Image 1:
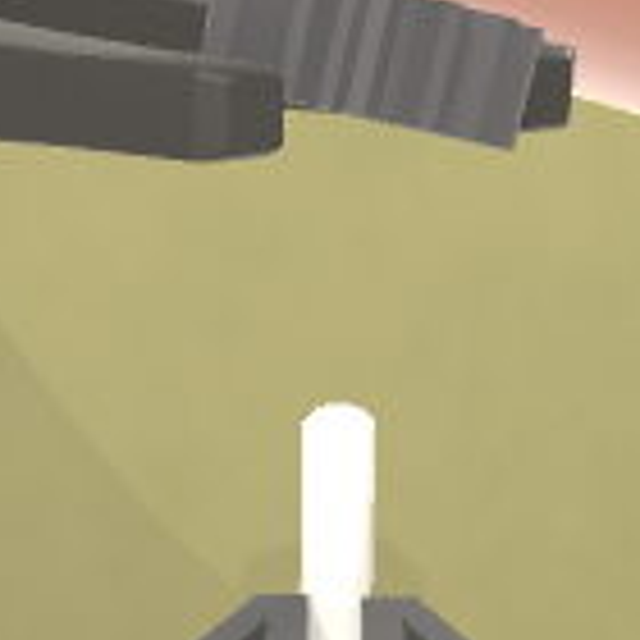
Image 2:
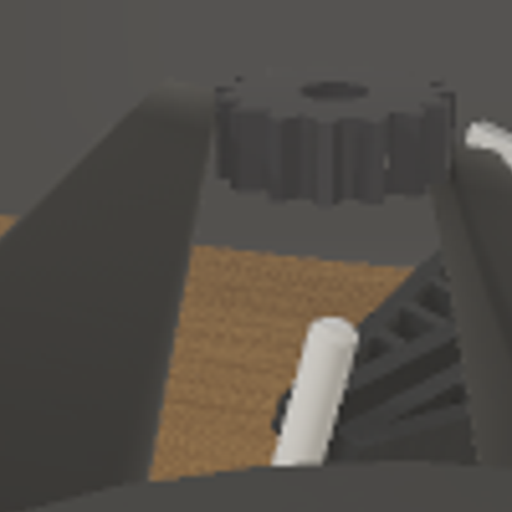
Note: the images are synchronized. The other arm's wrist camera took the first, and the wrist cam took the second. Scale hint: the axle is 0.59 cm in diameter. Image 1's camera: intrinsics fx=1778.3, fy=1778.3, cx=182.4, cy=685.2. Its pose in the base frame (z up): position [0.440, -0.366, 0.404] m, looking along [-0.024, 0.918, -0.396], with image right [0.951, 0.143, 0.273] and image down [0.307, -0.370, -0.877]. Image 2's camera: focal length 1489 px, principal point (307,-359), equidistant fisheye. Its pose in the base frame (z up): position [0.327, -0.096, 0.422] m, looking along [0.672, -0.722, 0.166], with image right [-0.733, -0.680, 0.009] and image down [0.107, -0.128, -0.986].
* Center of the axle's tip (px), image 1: (339,410)
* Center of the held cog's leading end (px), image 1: (353,115)
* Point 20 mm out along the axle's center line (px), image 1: (344,149)
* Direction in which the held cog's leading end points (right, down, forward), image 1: [-0.21, 0.93, 0.31]
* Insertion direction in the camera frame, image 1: [0.01, 0.93, 0.38]
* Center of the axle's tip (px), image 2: (336,324)
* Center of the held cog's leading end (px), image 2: (333,169)
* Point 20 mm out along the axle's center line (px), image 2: (376,175)
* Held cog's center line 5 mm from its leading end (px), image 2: (334,125)
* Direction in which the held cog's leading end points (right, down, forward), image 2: [-0.01, 1.00, -0.05]
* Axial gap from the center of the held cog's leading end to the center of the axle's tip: 21.9 mm
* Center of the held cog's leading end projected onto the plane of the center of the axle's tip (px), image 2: (289,337)
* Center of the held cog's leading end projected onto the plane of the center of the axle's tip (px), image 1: (347,388)
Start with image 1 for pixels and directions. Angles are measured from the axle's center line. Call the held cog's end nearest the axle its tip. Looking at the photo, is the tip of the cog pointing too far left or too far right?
It's pointing too far left.
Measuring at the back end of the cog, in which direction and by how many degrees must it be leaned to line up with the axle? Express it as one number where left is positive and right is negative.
+12°
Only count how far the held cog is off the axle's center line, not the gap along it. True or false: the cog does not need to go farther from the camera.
True
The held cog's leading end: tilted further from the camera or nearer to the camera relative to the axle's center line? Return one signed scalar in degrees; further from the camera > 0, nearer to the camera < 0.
-5
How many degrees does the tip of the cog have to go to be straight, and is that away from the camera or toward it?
5°, away from the camera
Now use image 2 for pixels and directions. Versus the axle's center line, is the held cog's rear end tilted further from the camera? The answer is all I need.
Yes
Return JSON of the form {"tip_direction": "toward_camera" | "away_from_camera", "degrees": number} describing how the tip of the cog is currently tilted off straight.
{"tip_direction": "toward_camera", "degrees": 3}
